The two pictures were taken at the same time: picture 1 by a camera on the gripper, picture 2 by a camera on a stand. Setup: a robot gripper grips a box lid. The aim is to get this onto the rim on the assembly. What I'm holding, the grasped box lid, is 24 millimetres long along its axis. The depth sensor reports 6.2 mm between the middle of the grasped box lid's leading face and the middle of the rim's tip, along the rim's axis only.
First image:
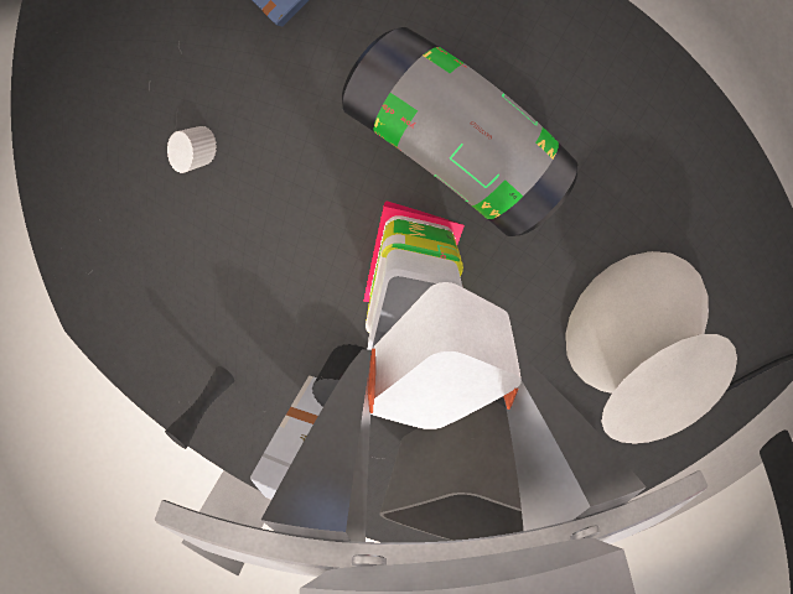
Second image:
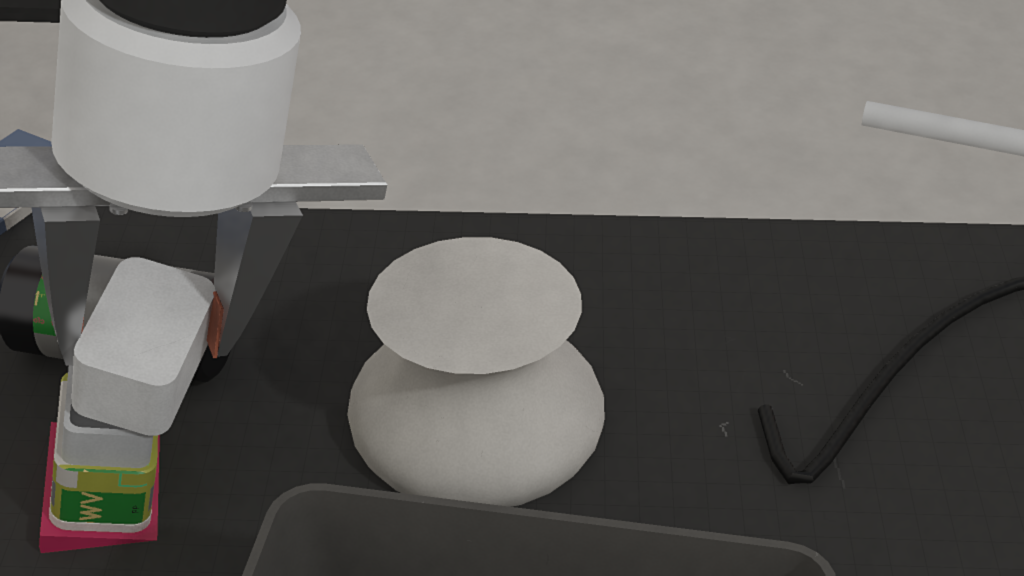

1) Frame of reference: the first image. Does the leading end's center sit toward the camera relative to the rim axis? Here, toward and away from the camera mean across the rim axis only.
no

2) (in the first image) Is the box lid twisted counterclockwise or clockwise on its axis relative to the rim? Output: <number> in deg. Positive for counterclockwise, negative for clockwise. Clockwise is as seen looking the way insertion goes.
-17.8

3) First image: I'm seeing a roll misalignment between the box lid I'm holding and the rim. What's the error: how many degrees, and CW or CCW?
17.8° CW

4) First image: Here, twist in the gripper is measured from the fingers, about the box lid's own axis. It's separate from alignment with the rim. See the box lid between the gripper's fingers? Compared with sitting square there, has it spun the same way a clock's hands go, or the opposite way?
It has spun the same way as a clock's hands, by 30.1°.

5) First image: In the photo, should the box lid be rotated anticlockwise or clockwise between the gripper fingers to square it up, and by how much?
It should be rotated 30.1° anticlockwise between the fingers.

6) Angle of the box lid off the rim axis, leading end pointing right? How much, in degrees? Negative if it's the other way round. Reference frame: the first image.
3.5

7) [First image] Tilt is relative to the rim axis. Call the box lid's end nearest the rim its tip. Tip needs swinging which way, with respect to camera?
Away from the camera.

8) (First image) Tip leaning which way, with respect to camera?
Toward the camera.
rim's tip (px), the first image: (411, 323)
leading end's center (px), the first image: (437, 336)
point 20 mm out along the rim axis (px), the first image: (412, 366)
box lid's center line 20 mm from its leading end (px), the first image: (437, 388)
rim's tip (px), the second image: (111, 387)
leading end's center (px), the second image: (141, 370)
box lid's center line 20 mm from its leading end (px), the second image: (145, 327)
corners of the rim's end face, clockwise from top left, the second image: (71, 340), (156, 346), (153, 437), (62, 432)
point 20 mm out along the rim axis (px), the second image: (116, 337)
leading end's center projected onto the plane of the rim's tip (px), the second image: (139, 385)
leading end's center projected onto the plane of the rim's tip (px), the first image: (435, 324)

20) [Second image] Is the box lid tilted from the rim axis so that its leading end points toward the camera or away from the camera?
away

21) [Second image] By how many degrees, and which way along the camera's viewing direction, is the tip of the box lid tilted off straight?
9.0° away from the camera
